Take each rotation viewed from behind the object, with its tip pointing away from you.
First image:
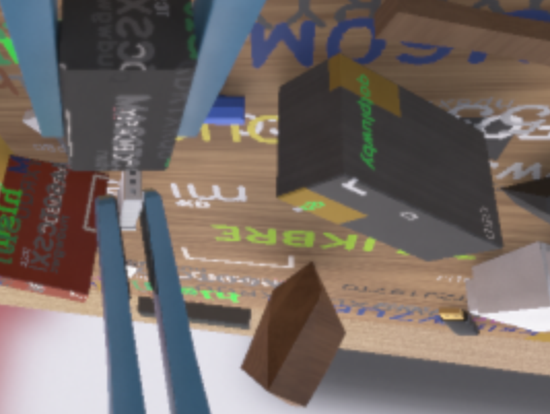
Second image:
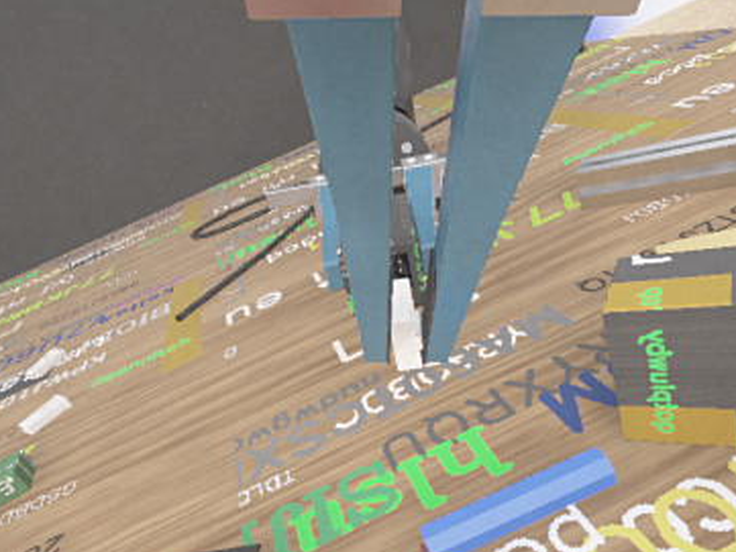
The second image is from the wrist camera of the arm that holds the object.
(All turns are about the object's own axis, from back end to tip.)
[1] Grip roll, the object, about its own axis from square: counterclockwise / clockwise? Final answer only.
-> Counterclockwise
